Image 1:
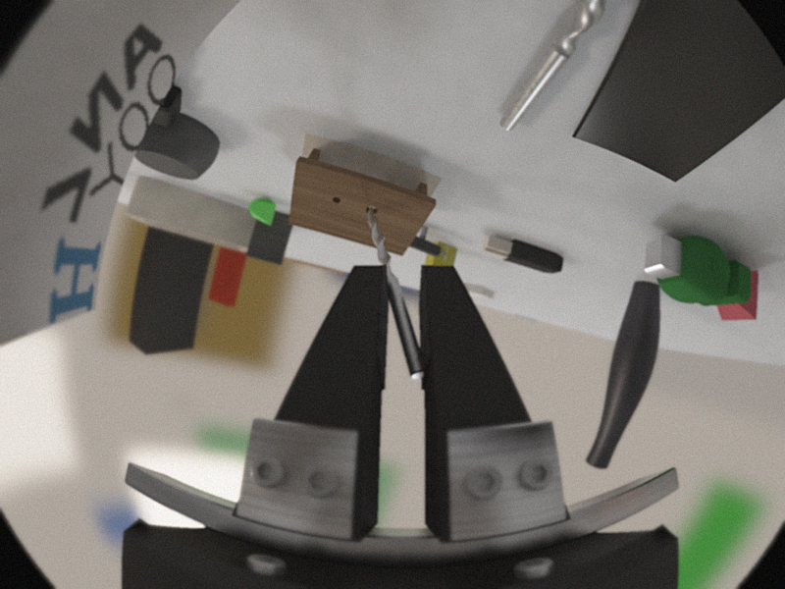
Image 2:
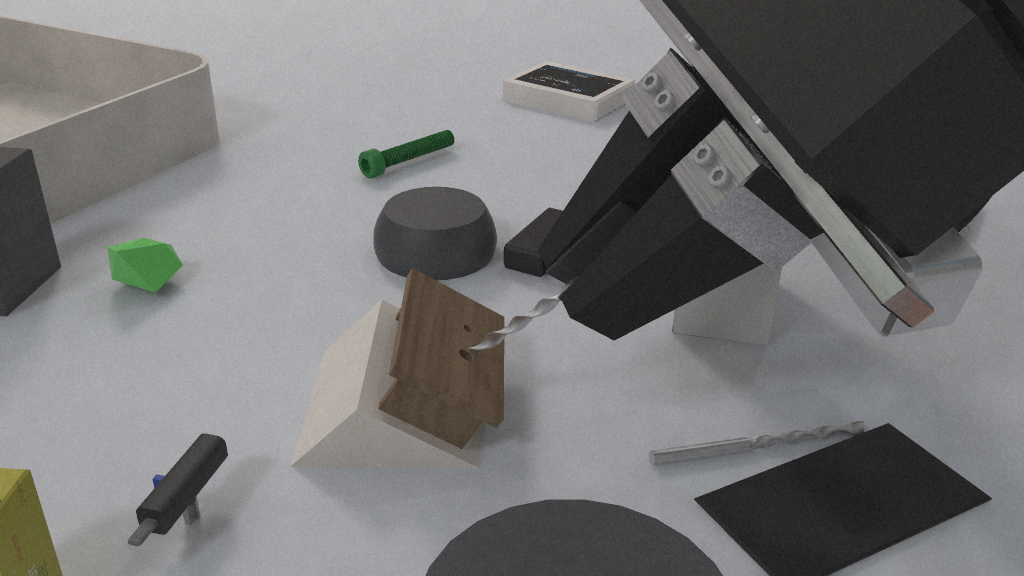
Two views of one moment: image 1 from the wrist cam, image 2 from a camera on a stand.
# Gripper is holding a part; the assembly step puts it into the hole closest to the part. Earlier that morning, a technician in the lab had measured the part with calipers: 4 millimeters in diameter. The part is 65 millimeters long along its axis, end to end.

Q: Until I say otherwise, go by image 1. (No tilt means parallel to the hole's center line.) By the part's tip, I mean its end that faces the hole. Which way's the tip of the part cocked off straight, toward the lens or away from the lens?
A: Away

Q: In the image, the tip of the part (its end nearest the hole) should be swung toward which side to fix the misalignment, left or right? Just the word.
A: right

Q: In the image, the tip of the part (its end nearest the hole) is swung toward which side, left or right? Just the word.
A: left

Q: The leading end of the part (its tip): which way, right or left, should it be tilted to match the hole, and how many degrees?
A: Right, 15°

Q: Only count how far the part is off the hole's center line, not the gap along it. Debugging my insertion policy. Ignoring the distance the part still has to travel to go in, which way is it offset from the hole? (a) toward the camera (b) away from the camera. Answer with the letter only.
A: a

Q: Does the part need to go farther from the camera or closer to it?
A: Farther from the camera, by 1.3 mm.

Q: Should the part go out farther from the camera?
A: Yes
